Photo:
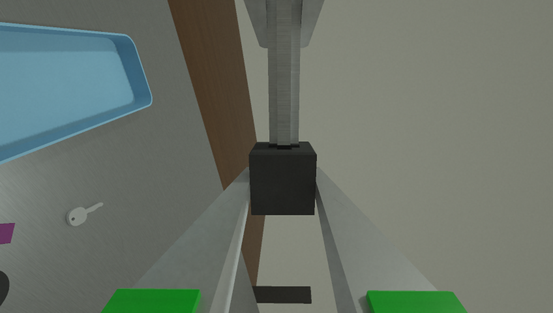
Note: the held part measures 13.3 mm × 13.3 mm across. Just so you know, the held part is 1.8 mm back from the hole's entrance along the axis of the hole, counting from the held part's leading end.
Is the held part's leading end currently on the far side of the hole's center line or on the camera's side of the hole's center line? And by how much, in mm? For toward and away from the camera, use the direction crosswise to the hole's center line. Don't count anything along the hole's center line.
0.0 mm

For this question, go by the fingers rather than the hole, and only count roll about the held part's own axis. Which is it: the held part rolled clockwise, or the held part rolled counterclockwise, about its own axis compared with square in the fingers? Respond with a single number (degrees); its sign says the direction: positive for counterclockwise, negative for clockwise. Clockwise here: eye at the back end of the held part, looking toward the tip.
0.0

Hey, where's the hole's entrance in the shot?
(283, 145)

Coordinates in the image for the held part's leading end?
(283, 142)

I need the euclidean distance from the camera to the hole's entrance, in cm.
10.2 cm

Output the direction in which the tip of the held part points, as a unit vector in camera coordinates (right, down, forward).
[0.01, 0.96, 0.26]

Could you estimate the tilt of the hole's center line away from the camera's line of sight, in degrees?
77.7°

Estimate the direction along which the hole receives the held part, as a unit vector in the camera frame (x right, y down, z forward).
[0.01, 0.96, 0.26]

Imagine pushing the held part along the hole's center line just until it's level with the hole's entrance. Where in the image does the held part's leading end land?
(283, 145)

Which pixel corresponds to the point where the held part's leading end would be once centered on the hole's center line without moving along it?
(283, 142)
